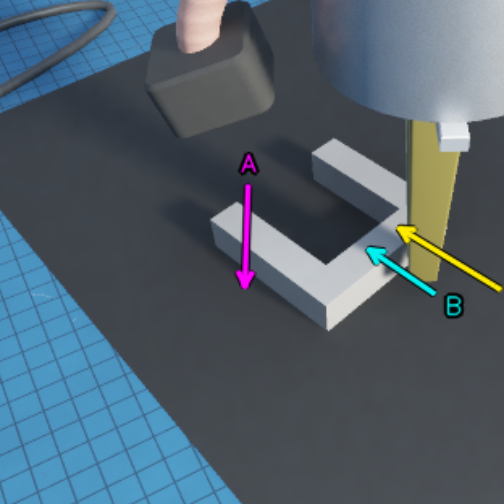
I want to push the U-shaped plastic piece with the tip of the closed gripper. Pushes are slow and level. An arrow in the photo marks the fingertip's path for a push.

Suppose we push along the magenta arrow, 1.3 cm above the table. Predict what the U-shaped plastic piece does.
It slides, and turns counterclockwise by about 40° (seen from above).
